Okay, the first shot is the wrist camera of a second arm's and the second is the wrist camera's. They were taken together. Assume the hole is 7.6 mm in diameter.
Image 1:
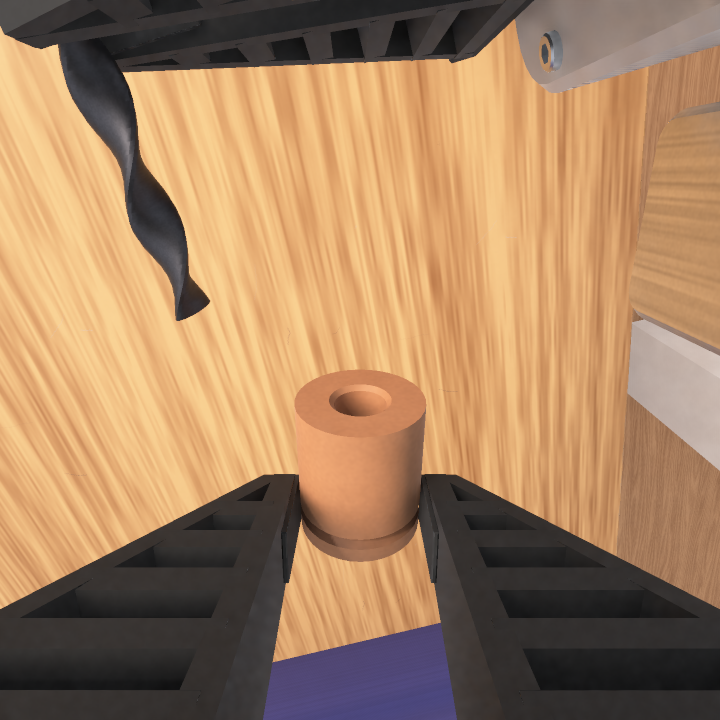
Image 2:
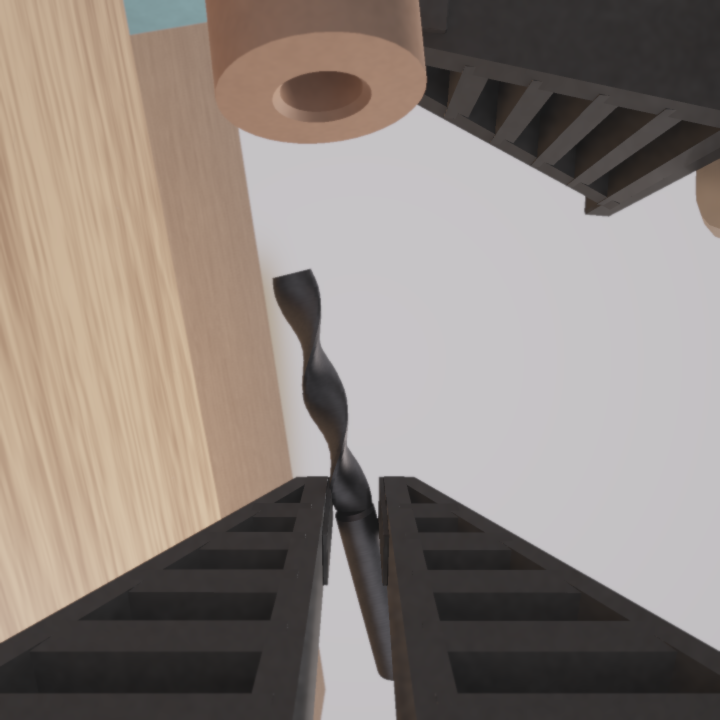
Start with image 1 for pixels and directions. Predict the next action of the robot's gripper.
Tilt the grasped bit's tail end 12 degrees to the right and 6 degrees further from the camera, pivoting on its leading end. Move the grasped bit 22.9 mm to the right and 10.9 mm nearer to the camera. Then slide it straight in.
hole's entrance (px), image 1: x=360, y=399
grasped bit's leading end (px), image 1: x=193, y=310
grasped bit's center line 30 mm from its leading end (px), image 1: x=96, y=81
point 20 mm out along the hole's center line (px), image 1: x=360, y=263
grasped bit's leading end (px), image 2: x=291, y=273
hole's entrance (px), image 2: x=322, y=99
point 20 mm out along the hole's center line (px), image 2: x=344, y=316
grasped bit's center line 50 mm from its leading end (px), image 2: x=373, y=581
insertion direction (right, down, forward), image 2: [-0.10, -0.99, -0.01]
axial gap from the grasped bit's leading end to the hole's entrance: 11.2 mm
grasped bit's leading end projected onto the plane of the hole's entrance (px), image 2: x=283, y=192
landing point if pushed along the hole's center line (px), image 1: x=203, y=377
